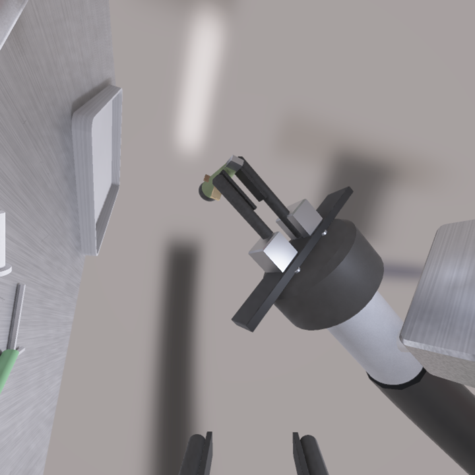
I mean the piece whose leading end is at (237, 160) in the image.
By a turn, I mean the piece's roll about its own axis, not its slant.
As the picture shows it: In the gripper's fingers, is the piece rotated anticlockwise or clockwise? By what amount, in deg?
26° anticlockwise
